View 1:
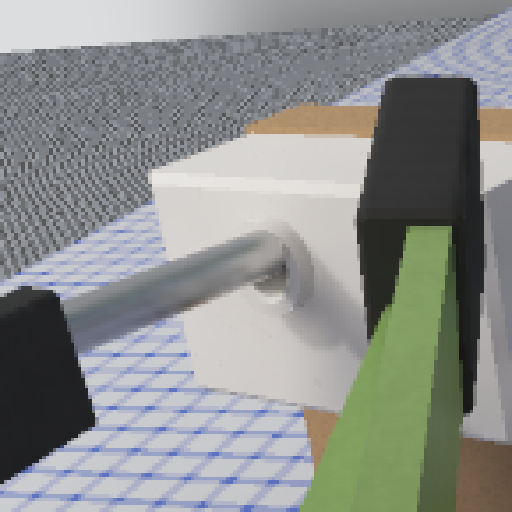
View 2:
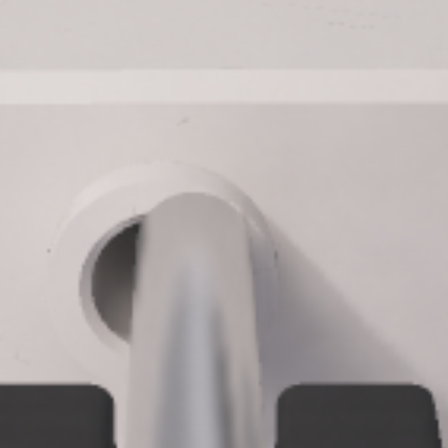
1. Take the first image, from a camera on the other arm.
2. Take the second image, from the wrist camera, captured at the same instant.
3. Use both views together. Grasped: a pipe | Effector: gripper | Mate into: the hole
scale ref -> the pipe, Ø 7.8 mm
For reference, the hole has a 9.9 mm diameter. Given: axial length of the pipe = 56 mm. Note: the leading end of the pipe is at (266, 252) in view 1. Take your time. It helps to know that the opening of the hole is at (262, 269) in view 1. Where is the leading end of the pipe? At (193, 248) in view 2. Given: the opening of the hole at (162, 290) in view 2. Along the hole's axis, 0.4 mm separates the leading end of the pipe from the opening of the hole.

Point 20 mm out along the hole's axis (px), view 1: (168, 316)
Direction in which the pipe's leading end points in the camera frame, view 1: [0.53, -0.26, 0.80]
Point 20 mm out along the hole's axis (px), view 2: (159, 423)
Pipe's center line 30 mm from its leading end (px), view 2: (194, 423)
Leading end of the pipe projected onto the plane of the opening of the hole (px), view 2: (193, 245)
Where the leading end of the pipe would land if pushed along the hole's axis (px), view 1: (267, 251)
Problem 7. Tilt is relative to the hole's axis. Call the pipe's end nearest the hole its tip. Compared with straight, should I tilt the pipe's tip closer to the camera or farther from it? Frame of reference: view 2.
Closer to the camera.
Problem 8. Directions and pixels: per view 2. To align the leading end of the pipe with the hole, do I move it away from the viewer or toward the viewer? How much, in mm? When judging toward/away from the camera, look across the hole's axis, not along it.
Away, 3.3 mm
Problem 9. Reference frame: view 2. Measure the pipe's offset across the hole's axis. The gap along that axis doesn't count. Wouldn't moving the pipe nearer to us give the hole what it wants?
No
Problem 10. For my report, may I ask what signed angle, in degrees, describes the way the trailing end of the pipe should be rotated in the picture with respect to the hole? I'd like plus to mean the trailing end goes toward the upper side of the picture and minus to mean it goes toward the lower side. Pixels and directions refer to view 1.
-3°
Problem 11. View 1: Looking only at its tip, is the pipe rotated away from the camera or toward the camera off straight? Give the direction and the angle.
Away from the camera, 2°
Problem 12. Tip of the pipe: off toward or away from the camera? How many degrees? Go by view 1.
Away, 2°
